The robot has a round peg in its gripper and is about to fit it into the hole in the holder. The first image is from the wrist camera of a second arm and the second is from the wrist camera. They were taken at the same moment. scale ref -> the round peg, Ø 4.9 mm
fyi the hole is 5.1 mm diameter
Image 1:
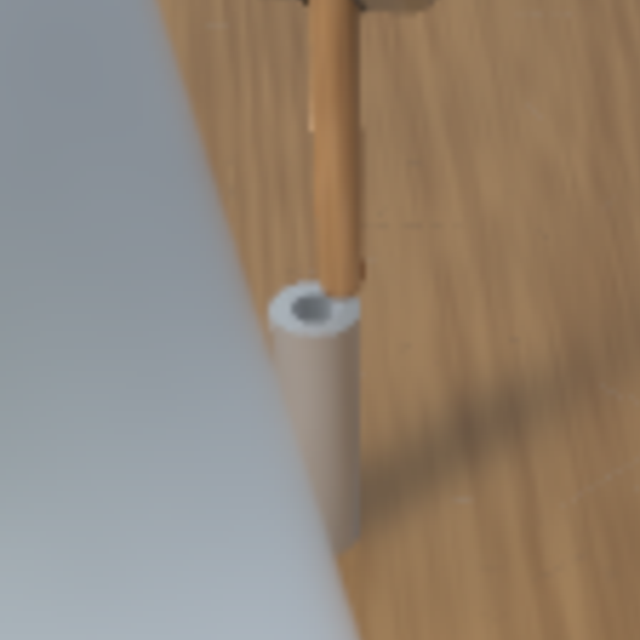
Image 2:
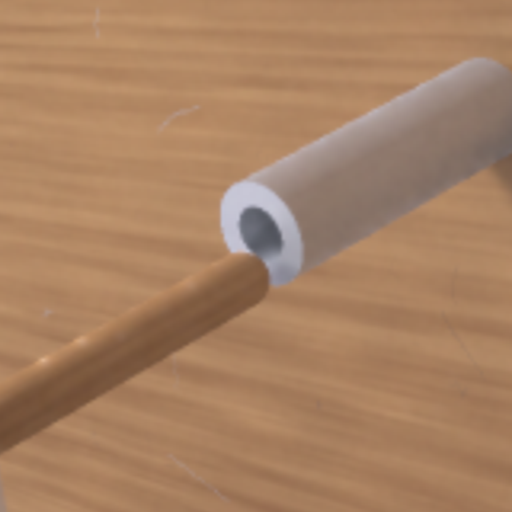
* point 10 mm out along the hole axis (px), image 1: (315, 229)
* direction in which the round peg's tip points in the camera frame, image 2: [0.75, -0.43, 0.49]
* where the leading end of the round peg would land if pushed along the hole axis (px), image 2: (269, 264)
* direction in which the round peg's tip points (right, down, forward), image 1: [0.08, 0.79, 0.61]
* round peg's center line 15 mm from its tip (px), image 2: (136, 340)
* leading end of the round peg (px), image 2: (260, 269)
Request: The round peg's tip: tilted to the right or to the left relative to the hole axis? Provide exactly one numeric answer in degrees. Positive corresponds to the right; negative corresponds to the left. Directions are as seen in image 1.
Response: 1
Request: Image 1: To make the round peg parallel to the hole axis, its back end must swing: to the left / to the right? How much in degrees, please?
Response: right, 1°
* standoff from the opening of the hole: 1 mm
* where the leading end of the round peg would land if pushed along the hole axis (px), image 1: (341, 305)
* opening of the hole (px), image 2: (260, 234)
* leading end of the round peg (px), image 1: (341, 296)
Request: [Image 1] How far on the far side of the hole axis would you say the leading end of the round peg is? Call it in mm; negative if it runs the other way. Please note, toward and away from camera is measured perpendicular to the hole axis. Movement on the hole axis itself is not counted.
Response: 1
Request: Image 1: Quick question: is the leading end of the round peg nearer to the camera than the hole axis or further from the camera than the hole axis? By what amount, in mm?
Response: further, 1 mm
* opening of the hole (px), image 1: (315, 308)
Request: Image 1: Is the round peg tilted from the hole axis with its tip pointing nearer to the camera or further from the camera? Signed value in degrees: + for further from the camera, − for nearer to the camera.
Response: -3
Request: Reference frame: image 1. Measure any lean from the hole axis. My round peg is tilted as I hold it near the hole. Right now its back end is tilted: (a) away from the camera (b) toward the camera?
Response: a
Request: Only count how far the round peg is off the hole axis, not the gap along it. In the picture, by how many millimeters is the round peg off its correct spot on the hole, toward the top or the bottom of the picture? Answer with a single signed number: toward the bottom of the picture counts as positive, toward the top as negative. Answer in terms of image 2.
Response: +3 mm
